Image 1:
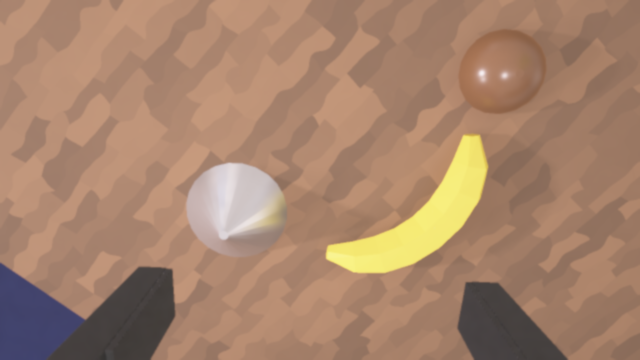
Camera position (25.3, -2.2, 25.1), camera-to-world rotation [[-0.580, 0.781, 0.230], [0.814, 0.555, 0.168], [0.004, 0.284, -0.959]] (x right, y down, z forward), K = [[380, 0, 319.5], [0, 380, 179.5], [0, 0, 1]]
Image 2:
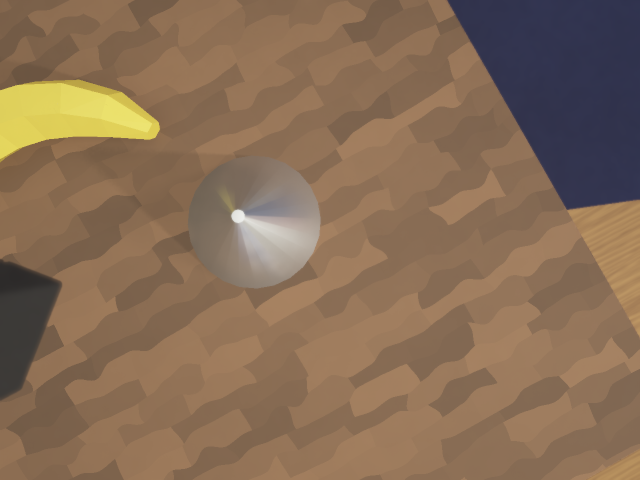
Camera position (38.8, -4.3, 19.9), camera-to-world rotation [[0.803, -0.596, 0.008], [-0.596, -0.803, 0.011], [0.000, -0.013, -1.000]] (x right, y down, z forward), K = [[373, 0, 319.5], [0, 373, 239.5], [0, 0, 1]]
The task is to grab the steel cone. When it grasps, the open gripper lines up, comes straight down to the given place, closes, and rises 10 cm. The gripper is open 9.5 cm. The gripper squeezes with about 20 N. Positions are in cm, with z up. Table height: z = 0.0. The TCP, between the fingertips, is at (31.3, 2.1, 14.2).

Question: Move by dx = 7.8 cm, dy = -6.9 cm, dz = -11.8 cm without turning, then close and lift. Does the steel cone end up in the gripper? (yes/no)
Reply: no

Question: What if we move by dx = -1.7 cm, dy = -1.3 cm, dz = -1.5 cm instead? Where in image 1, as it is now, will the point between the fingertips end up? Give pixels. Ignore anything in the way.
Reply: (317, 221)

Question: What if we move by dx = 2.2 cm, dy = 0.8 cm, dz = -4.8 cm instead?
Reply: (304, 280)

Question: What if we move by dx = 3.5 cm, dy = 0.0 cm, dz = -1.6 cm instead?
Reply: (266, 338)

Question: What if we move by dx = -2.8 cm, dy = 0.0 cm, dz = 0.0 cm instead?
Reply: (370, 235)
